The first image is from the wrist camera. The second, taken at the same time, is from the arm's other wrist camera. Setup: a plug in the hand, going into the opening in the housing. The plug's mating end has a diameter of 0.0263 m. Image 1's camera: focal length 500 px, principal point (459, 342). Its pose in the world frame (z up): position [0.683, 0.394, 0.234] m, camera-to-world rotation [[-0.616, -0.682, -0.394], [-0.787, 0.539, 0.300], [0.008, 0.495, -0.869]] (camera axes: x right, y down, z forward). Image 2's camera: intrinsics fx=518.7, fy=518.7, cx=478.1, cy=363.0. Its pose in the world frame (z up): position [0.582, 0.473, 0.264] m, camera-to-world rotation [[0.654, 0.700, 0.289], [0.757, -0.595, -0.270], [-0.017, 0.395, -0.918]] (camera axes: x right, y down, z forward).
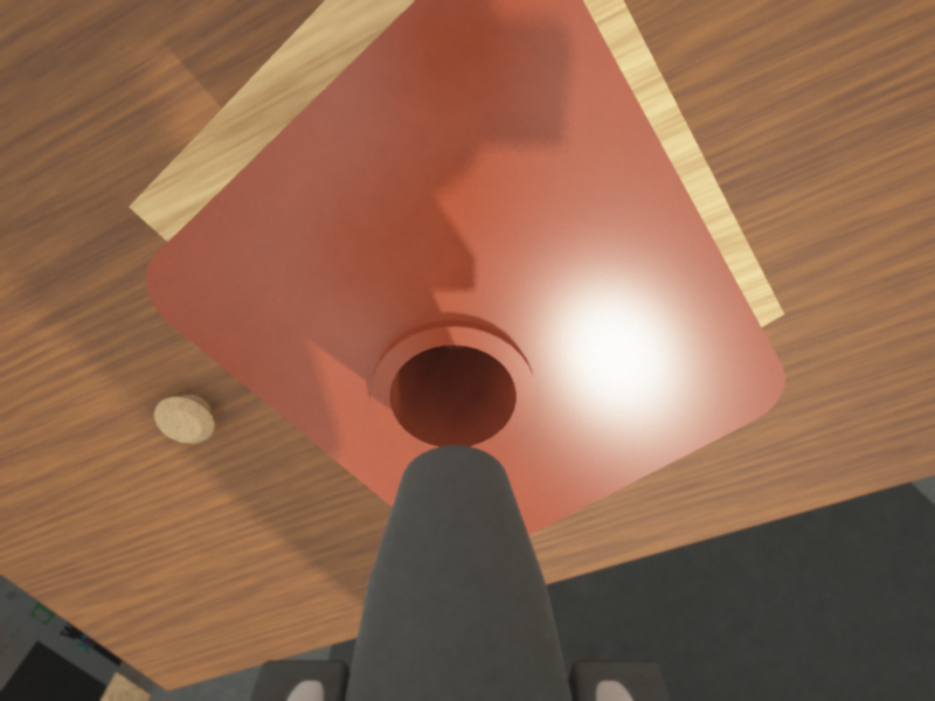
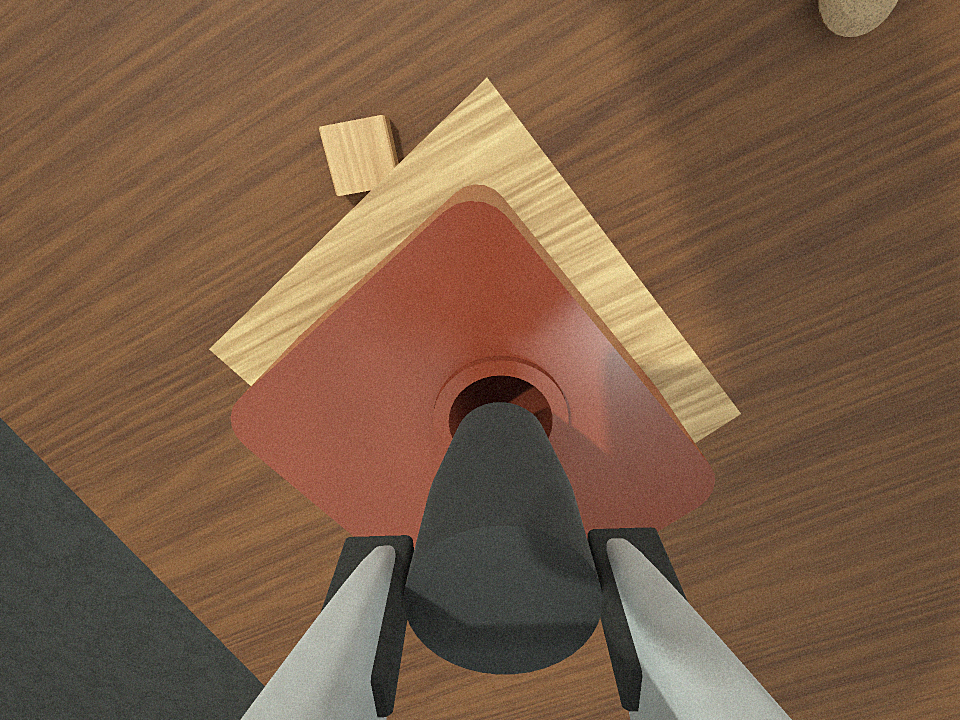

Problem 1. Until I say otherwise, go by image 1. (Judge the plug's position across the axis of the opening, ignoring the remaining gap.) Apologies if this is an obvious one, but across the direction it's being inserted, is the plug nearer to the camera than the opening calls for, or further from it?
further
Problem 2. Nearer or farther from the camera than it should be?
farther
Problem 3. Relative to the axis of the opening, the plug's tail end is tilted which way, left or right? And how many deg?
1 degree right
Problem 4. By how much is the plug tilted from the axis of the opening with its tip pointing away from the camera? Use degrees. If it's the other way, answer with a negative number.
-1
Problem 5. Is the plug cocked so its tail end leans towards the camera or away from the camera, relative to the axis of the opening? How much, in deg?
1 degree away
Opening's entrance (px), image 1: (453, 399)
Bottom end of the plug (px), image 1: (454, 485)
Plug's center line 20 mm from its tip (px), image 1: (456, 587)
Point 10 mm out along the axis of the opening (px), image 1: (453, 430)
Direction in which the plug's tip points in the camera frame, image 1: [-0.02, -0.51, 0.86]
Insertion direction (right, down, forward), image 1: [-0.01, -0.50, 0.87]
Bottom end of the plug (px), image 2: (500, 442)
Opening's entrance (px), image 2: (500, 422)
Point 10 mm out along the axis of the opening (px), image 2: (501, 443)
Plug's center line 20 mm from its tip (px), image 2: (500, 500)
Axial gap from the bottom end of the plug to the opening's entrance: 18.6 mm
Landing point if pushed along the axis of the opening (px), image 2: (498, 402)
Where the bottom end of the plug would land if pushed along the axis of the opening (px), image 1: (454, 421)
